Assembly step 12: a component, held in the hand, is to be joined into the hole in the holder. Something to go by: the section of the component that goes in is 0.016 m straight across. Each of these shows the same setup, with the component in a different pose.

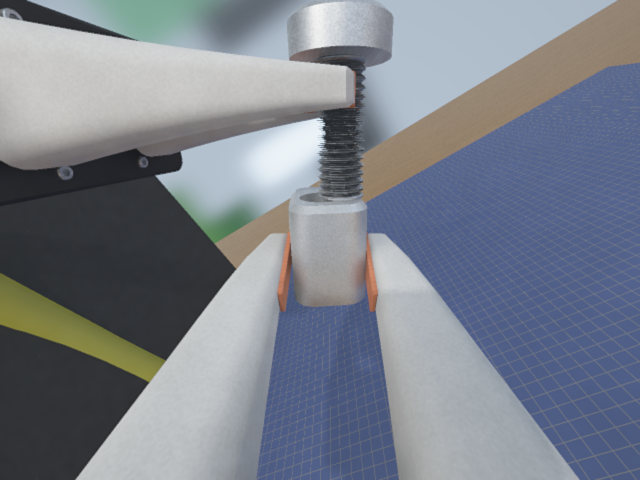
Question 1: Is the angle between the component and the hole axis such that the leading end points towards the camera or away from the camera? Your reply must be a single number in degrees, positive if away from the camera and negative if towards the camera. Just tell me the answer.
0

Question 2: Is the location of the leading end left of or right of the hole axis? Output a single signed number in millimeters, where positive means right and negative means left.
+7

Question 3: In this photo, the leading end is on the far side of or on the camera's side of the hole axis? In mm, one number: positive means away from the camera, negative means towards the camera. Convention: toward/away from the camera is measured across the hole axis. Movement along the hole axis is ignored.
-1
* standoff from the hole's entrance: 0 mm

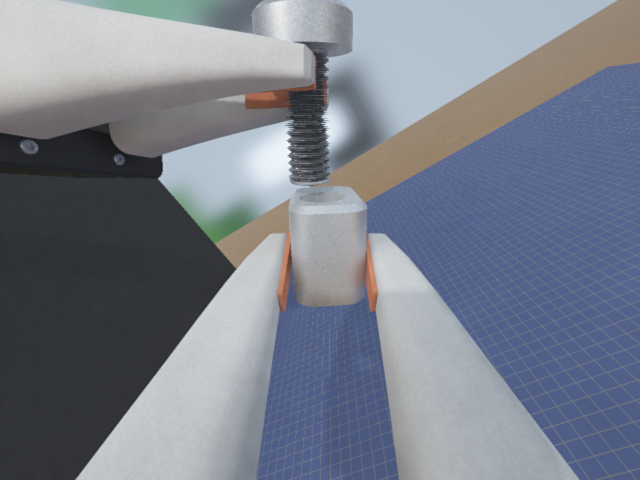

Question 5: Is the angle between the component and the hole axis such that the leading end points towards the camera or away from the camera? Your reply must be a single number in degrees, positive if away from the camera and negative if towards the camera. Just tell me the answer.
+4

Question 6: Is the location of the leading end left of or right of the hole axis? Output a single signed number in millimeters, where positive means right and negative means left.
-4

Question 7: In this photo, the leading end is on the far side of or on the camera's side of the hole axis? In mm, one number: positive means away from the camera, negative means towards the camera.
+9
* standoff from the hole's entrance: 4 mm

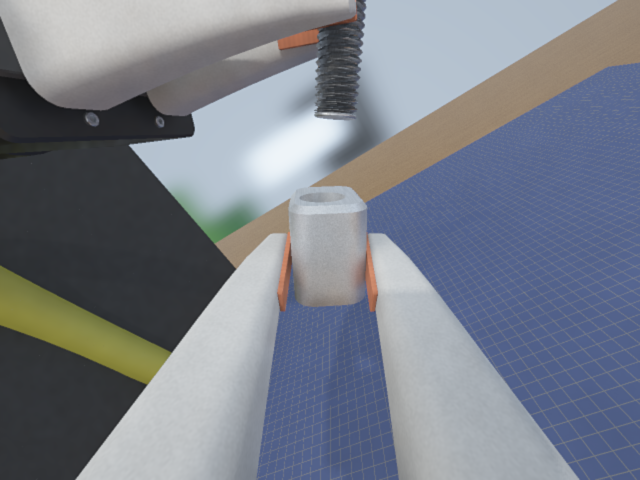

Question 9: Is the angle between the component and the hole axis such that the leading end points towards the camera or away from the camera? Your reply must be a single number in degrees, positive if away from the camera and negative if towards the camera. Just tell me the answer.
-2

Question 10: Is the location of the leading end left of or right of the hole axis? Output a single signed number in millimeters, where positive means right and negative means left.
+5

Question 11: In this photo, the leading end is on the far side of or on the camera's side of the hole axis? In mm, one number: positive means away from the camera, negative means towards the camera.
+12
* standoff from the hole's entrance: 26 mm

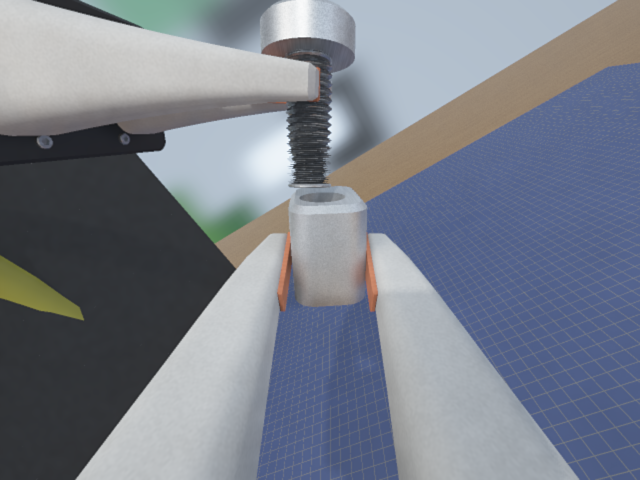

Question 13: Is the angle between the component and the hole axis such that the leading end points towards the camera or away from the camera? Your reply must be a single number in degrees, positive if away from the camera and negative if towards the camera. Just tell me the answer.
-8

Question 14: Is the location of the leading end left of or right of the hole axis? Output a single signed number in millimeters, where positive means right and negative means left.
-4

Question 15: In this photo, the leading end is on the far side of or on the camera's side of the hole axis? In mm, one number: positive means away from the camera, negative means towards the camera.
+3
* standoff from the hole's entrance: 3 mm

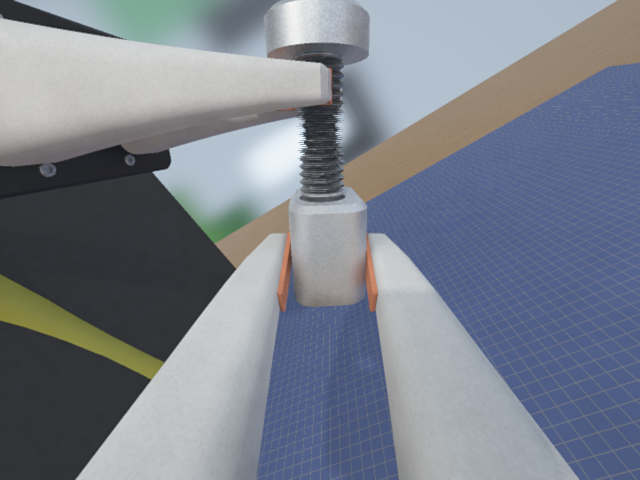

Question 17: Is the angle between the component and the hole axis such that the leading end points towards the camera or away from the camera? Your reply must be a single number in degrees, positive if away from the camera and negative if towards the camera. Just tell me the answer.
0

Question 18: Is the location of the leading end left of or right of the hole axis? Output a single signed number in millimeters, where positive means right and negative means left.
0

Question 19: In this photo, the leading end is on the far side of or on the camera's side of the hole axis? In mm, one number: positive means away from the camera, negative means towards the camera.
0
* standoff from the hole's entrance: 1 mm

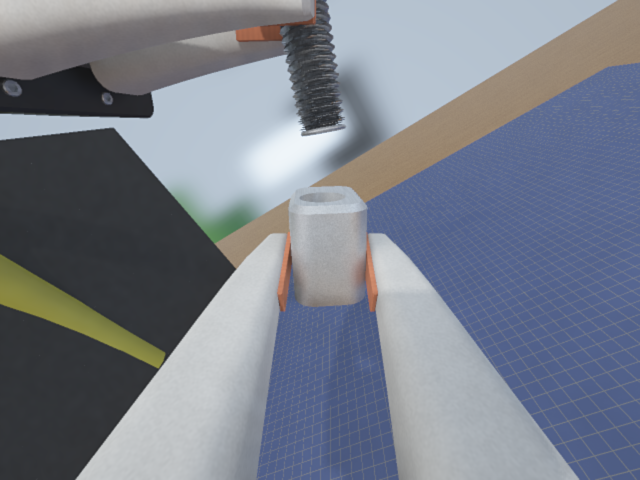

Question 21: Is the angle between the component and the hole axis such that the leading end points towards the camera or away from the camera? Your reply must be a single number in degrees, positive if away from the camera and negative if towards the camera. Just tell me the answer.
-2

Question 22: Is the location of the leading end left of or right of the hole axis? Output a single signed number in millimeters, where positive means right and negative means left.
+1

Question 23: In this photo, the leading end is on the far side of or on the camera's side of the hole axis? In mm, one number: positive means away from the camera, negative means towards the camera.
+2
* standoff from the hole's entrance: 21 mm

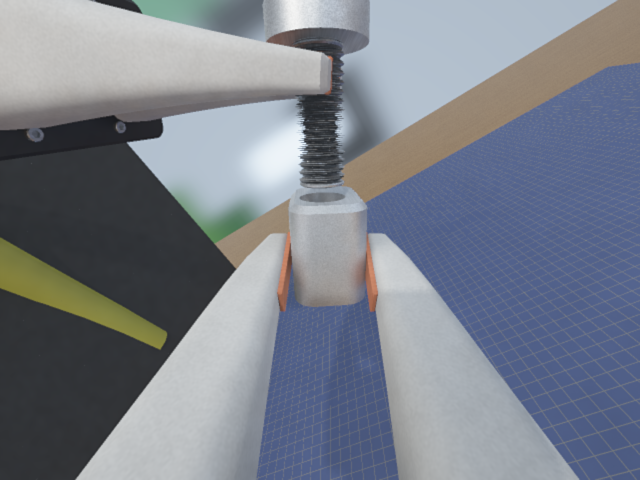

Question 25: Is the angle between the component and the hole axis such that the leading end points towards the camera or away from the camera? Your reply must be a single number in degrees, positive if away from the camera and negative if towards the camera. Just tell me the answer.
0

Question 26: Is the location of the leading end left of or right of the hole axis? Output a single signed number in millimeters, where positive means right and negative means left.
0

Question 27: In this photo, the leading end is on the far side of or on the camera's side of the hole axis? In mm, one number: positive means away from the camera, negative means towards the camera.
0
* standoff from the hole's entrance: 4 mm

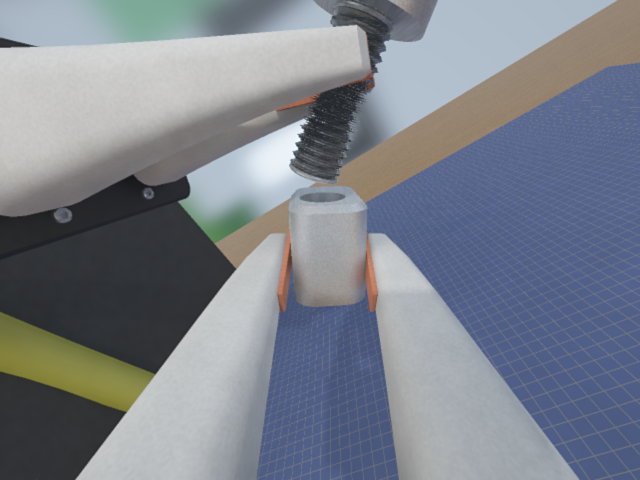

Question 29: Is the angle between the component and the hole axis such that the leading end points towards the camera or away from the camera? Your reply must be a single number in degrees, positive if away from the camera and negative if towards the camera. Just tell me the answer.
+6

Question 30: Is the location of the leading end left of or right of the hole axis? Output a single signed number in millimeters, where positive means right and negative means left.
-3

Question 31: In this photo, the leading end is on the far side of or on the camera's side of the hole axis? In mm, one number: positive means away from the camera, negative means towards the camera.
-11
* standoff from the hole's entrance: 9 mm
